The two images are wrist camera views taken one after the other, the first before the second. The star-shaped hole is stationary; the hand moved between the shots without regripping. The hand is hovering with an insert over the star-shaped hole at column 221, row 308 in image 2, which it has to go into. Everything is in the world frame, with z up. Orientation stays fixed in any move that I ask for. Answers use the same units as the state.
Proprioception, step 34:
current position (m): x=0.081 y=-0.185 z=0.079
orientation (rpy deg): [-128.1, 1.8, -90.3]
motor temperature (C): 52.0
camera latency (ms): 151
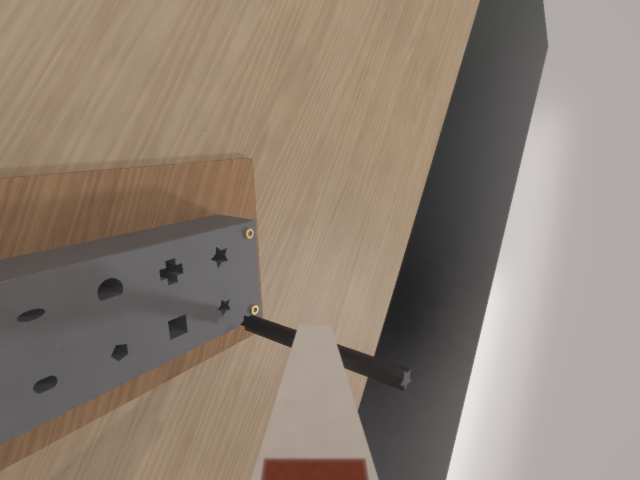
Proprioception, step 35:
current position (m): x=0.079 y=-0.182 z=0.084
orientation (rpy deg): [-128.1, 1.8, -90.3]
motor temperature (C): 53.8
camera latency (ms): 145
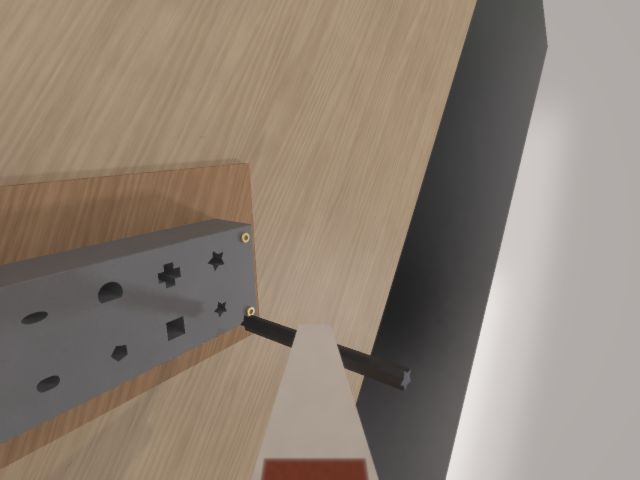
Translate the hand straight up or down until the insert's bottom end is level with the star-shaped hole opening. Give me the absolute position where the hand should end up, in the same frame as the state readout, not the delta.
x=0.079 y=-0.182 z=0.071
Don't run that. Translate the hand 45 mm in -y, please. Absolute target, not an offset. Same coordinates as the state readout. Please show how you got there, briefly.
Now at x=0.079 y=-0.182 z=0.084
Move by x=0.000 y=-0.045 z=0.000
x: 0.079 + 0.000 = 0.079
y: -0.182 - 0.045 = -0.227
z: 0.084 + 0.000 = 0.084
=> x=0.079 y=-0.227 z=0.084
